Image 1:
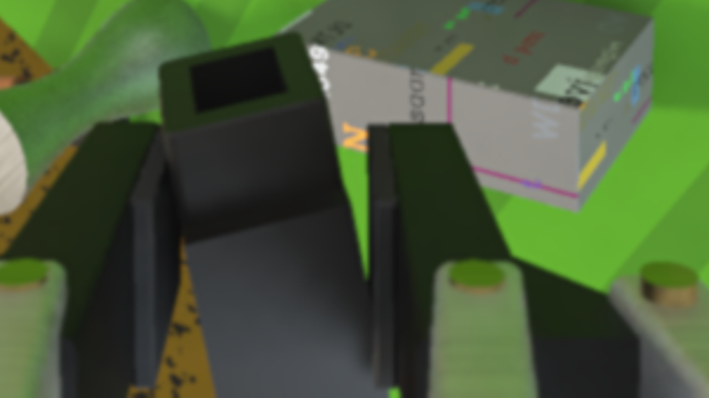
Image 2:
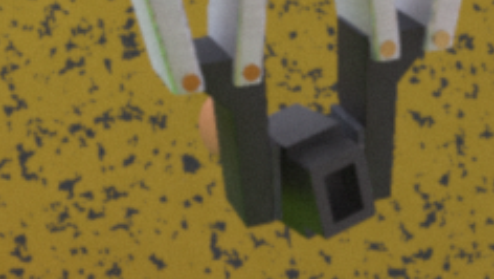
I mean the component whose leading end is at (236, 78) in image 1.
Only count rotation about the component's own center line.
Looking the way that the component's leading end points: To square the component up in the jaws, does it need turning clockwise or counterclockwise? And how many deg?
9° counterclockwise
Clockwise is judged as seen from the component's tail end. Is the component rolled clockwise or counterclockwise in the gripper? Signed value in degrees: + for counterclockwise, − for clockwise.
-9
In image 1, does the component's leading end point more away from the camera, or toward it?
toward
